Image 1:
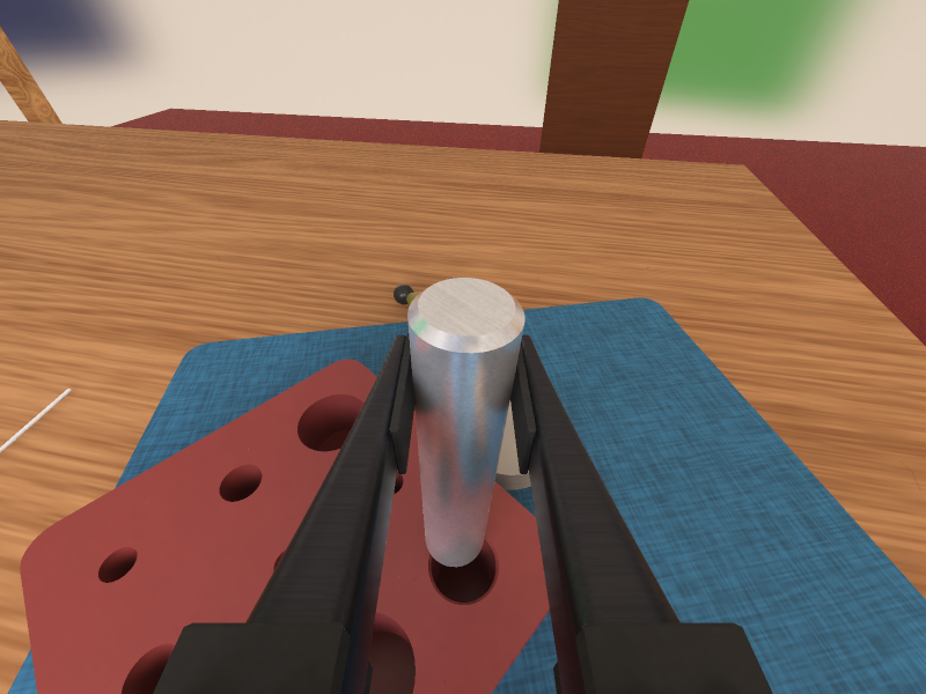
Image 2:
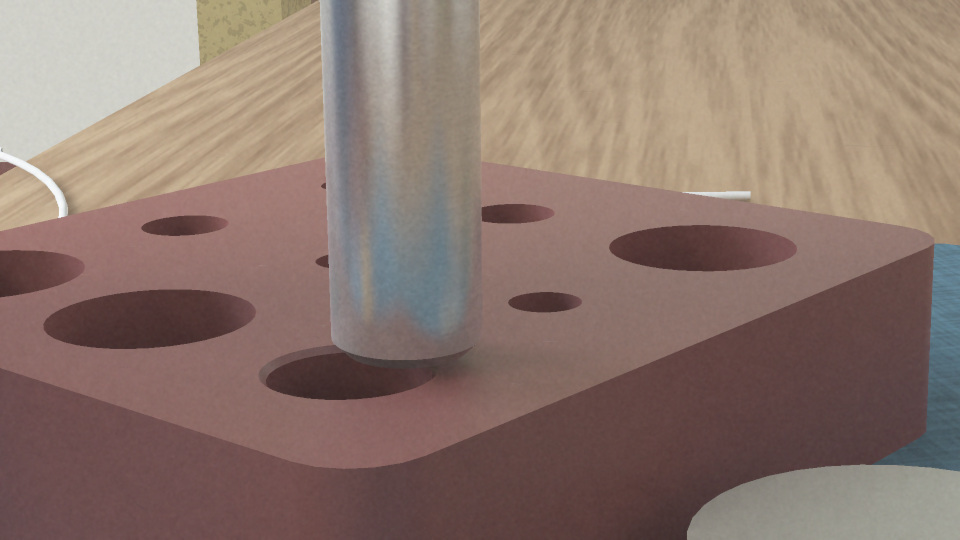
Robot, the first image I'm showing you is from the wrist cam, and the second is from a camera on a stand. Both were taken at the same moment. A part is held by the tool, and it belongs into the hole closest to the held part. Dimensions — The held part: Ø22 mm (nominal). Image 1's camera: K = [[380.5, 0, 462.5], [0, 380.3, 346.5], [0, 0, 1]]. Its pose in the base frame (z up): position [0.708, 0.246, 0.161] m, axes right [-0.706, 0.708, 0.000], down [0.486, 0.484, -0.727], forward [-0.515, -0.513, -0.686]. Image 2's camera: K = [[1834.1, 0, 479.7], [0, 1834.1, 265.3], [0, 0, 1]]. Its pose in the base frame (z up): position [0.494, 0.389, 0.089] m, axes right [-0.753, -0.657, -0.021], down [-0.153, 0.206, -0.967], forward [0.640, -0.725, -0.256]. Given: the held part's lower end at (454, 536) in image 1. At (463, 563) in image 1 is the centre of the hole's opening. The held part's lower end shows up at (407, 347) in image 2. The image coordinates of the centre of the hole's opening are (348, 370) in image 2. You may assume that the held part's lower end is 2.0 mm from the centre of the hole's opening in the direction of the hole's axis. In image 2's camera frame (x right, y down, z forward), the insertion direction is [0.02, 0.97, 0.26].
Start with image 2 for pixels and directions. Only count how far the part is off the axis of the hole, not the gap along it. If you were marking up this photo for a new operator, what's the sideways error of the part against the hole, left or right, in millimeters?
Right, 8.5 mm
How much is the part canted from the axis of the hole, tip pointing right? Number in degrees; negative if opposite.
-0.6
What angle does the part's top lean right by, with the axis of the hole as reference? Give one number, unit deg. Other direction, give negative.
0.6
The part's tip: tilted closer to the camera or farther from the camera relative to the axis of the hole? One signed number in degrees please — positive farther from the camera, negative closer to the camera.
2.1
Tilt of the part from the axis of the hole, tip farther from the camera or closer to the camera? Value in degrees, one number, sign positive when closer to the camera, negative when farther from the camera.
-2.1
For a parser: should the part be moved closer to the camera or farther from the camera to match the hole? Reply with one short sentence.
It should be moved closer to the camera.
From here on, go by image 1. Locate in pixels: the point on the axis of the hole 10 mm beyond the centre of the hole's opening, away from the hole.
(463, 553)
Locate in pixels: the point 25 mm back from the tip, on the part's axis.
(456, 507)
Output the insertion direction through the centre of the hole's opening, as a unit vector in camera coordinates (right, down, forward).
[0.00, 0.73, 0.69]
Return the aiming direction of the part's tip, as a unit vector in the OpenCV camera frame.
[-0.04, 0.73, 0.68]
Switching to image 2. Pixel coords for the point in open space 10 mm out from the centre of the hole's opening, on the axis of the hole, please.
(346, 303)
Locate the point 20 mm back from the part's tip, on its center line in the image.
(404, 214)
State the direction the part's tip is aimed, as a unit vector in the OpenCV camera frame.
[0.01, 0.96, 0.29]
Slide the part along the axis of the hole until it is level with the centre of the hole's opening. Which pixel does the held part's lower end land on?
(407, 360)
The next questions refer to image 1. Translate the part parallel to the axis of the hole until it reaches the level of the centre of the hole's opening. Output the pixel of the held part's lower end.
(454, 538)
